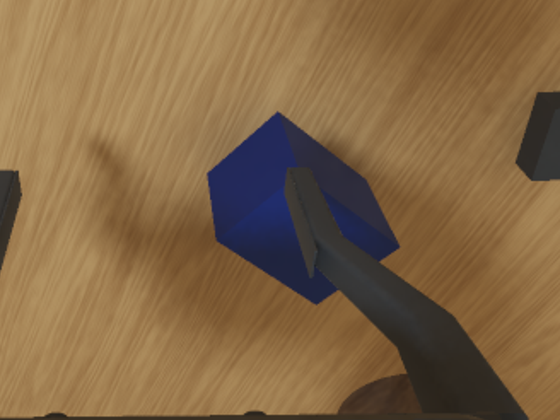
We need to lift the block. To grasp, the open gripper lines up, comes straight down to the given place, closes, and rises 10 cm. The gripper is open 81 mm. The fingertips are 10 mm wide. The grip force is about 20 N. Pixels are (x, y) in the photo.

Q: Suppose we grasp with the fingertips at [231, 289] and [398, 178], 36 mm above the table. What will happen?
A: It's held firmly, and lifts cleanly.
